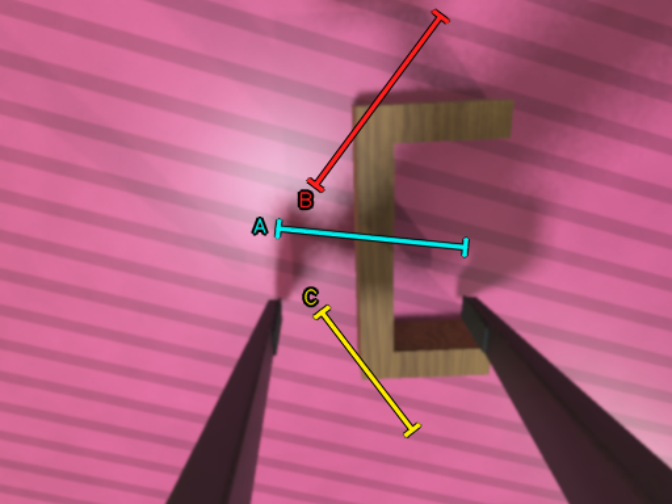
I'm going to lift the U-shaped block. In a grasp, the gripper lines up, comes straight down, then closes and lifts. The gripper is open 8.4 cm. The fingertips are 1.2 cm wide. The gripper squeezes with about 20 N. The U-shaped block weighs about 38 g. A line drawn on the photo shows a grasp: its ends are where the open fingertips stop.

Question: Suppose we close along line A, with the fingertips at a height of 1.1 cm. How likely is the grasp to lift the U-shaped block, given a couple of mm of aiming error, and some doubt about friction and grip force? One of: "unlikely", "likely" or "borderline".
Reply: likely
